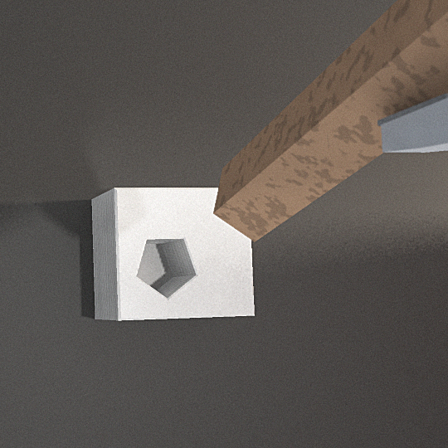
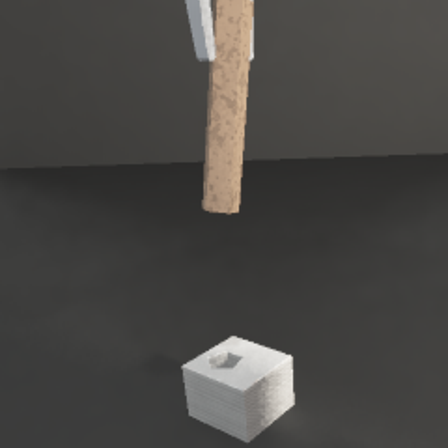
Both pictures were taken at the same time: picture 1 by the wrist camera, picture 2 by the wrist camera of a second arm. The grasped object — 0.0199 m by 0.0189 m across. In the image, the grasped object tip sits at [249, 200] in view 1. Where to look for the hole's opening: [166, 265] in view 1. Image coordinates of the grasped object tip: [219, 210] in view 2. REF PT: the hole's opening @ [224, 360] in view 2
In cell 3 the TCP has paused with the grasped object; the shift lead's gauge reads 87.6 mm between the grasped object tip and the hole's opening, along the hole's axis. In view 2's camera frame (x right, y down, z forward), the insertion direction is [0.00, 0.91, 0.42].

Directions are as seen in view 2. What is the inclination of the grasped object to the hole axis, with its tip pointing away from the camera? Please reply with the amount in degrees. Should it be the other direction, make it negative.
-7
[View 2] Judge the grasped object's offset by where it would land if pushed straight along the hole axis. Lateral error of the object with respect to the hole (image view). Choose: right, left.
Right
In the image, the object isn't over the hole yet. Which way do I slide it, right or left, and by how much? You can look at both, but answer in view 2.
Left, 5.7 mm
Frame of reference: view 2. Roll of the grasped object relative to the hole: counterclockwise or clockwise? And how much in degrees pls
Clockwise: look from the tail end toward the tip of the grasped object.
0 deg
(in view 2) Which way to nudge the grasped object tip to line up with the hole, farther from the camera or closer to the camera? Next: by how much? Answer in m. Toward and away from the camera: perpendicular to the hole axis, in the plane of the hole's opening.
closer, 0.0119 m
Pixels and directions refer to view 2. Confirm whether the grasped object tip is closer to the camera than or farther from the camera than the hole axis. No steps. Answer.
farther
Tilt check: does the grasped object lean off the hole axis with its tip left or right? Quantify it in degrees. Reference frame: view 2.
left, 9 deg
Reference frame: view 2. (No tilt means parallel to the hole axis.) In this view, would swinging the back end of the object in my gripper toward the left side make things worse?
No
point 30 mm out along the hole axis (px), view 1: [195, 261]
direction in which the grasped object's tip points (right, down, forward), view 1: [-0.24, 0.29, 0.93]
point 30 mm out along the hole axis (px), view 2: [219, 314]
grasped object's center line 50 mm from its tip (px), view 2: [225, 115]
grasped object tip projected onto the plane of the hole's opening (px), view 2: [232, 349]
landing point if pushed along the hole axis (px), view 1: [152, 228]
